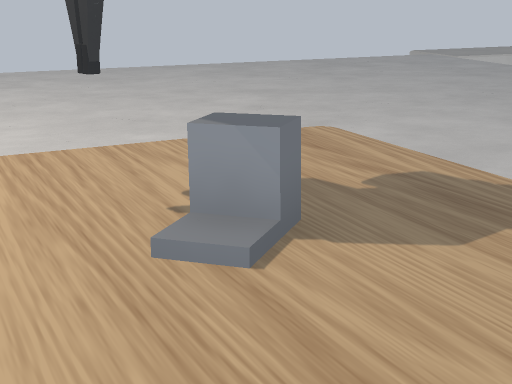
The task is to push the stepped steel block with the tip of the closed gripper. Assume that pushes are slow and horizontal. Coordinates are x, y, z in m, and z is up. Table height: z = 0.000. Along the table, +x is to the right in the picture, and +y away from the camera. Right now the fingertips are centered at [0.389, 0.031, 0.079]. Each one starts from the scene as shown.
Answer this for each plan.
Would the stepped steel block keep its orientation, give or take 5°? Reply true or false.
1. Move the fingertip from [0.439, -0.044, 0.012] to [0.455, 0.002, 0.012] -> false
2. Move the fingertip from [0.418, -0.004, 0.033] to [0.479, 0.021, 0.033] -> false
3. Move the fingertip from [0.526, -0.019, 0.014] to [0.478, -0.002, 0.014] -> false
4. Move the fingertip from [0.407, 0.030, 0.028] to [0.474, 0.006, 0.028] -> false
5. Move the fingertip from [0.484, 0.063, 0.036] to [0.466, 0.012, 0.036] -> false
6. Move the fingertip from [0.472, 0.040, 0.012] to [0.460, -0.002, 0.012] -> false
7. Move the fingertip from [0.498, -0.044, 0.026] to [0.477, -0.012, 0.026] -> false
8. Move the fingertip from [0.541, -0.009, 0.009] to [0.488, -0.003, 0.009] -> false
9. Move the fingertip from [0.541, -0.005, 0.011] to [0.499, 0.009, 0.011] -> false
